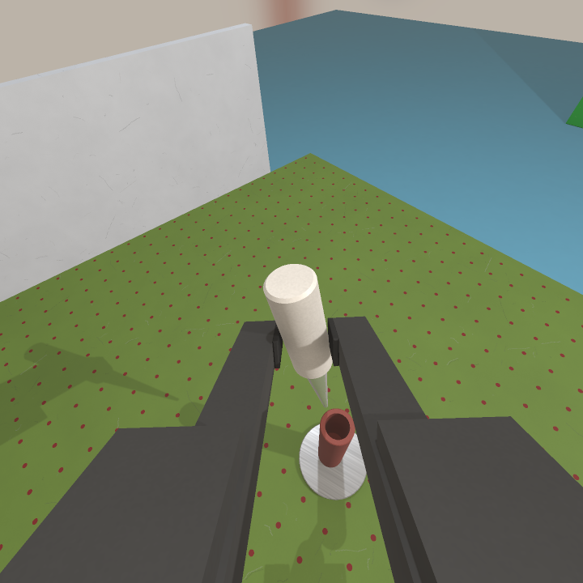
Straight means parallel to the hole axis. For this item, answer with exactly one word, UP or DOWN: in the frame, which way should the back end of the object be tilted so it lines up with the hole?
DOWN

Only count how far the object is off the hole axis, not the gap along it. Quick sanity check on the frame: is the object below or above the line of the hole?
Above

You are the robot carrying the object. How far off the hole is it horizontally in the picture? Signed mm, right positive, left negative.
-5.6 mm

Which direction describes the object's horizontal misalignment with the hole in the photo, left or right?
Left

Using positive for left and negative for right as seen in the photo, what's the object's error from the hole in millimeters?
+5.6 mm

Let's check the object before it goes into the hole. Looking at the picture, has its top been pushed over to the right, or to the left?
Left
